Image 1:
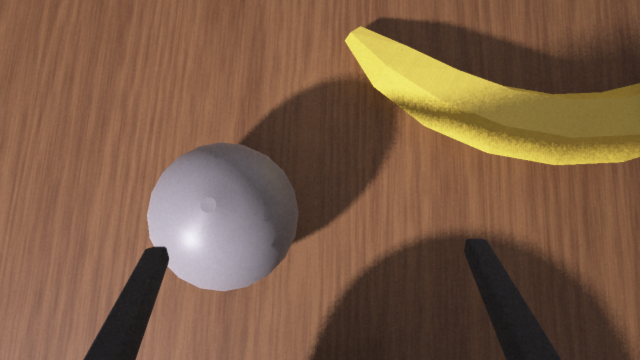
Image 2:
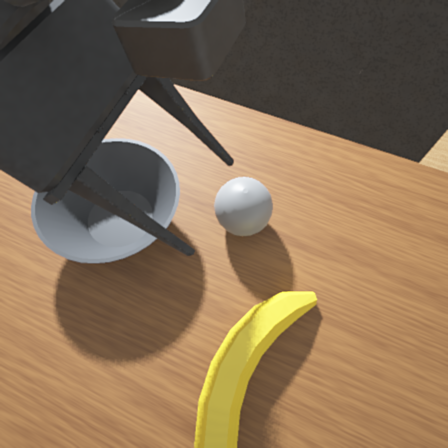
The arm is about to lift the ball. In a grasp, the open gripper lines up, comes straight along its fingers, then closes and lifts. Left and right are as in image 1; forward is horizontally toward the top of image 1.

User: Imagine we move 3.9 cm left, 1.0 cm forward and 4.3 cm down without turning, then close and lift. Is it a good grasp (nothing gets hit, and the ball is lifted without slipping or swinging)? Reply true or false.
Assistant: true

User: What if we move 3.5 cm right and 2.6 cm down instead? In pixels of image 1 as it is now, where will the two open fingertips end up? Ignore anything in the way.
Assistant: (298, 256) and (544, 250)

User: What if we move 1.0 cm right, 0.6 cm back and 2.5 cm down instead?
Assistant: (222, 274) and (473, 267)
